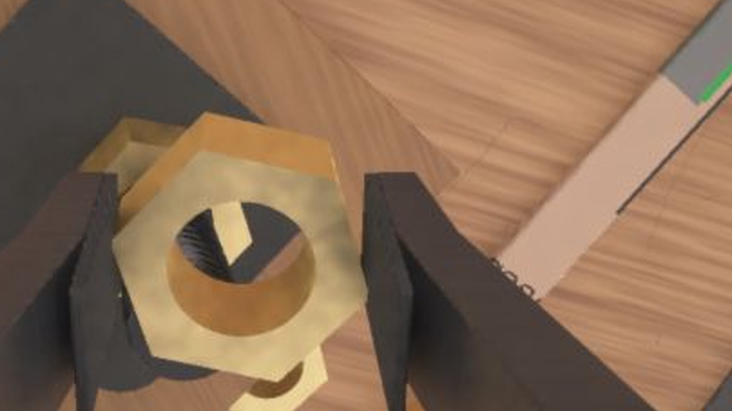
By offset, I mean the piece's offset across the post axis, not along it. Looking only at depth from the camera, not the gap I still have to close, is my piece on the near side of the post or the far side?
It's on the near side.

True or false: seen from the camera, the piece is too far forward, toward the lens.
True

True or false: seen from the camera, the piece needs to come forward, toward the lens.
False

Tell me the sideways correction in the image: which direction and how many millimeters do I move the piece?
Left, 10.5 mm

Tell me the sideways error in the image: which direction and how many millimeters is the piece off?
Right, 10.5 mm

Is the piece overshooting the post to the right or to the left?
right

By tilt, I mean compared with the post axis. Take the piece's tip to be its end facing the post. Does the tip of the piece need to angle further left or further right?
Further left

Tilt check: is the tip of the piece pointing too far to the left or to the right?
right

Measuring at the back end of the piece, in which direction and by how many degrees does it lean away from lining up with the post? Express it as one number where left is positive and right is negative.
+9°
